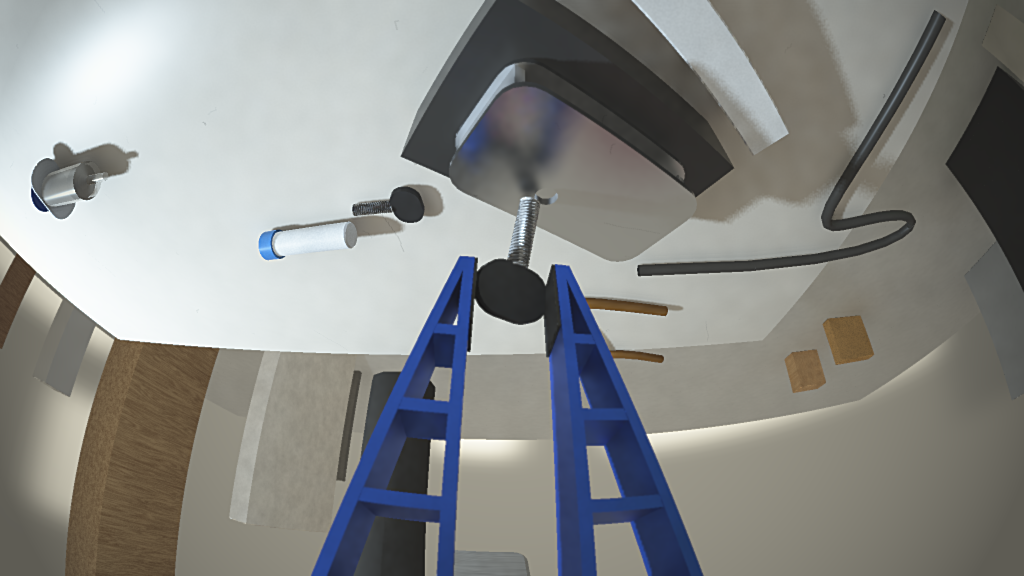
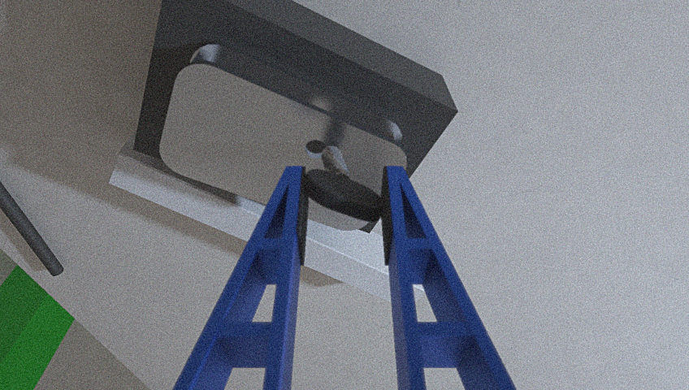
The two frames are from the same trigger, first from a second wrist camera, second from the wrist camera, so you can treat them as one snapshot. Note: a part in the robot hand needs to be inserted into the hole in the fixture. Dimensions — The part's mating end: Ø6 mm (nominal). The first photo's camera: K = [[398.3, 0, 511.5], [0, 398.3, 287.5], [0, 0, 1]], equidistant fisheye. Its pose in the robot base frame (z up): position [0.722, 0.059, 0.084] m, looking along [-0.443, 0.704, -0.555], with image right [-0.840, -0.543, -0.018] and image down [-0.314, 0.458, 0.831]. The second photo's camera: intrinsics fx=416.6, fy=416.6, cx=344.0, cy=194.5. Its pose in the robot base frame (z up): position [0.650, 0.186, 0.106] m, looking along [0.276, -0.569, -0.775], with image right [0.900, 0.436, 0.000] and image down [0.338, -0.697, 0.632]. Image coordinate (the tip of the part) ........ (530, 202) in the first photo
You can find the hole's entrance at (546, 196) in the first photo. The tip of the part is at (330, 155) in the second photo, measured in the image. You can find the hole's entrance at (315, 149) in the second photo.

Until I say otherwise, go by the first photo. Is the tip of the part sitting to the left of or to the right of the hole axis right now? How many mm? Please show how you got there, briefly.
Tip at (530, 202), hole at (546, 196)
Gap along the axis ≈ 3.2 mm
Pushed straight in, it lands at (530, 194)
Its miss has a component of 16.0 px to the left
Scale that way ≈ 3.49 px/mm
Offset = 16.0 / 3.49 = 4.6 mm
Final answer: Left, 4.6 mm
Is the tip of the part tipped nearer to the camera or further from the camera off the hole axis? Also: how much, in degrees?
Nearer, 12°
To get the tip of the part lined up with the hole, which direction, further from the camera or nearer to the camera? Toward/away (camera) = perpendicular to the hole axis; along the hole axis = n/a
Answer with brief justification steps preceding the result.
The first photo: tip at (530, 202), hole at (546, 196)
The second photo: tip at (330, 155), hole at (315, 149)
Let g be the gap along the axis, d the offset away from the first photo's camera, and s the offset to the right in the first photo
s ≈ -4.6 mm
In the first photo it looks 1.4 mm out along the axis: 0.68 g + 0.73 d + 0.02 s = 1.4
In the second photo it looks 1.3 mm out along the axis: 0.55 g - 0.79 d + 0.27 s = 1.3
Solving: g = 3.2 mm, d = -1.0 mm
Final answer: Further
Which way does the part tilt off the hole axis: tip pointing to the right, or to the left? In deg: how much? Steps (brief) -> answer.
Tip at (530, 202)
30 mm back along its center line: (509, 302)
If it were straight, that would be at (531, 292)
The difference has a component of 23.4 px to the left
At about 4.14 px/mm, that's 23.4 / 4.14 = 5.7 mm
Its rear end leans asin(5.7 / 30) = 11° that way, so its tip points to the right
Final answer: Right, 11°
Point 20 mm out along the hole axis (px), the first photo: (549, 250)
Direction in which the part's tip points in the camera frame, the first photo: [0.19, -0.92, 0.35]
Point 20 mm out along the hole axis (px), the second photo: (311, 190)
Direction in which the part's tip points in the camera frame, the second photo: [-0.15, -0.43, 0.89]
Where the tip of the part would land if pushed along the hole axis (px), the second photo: (331, 149)
